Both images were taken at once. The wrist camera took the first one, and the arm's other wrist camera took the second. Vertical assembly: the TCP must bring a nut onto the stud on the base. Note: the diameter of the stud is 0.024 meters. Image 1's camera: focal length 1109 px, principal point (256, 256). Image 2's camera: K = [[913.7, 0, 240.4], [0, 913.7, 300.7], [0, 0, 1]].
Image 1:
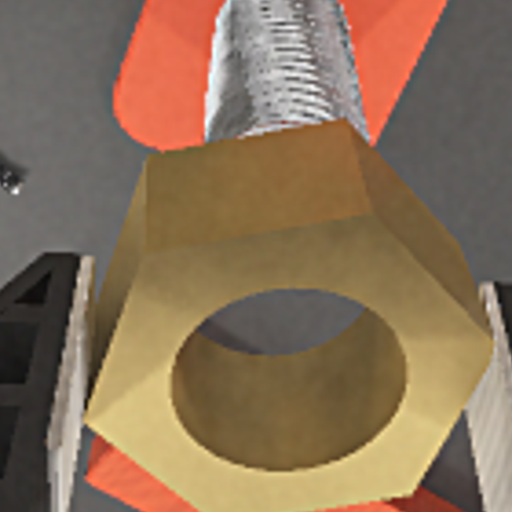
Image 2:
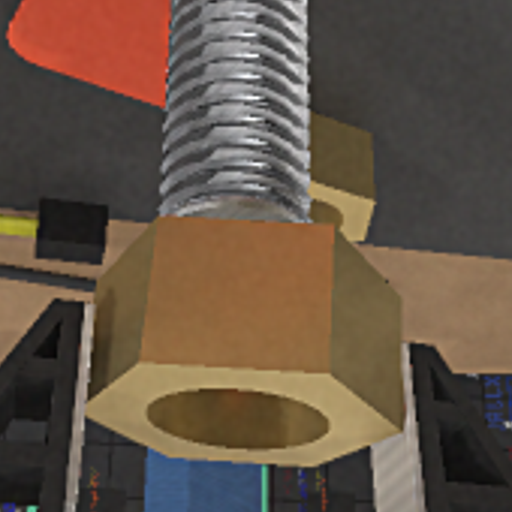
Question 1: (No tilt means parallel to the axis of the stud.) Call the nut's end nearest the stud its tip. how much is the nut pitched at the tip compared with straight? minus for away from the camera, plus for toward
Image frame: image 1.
+4°

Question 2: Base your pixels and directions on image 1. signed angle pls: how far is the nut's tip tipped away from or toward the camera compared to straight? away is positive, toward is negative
-4°

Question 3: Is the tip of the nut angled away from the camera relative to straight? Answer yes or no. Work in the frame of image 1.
no

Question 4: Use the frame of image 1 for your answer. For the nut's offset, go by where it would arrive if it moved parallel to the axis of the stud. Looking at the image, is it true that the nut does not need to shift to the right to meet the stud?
No

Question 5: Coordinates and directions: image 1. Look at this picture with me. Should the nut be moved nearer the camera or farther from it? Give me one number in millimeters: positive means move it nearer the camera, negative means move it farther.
+3.7 mm

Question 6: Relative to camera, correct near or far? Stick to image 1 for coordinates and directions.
Near

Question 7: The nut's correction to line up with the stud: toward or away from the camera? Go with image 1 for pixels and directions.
Toward

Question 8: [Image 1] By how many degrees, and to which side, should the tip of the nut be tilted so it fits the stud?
4° to the right

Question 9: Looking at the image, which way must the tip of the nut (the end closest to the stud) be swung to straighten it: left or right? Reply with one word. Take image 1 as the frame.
right

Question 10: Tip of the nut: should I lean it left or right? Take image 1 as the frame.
Right.
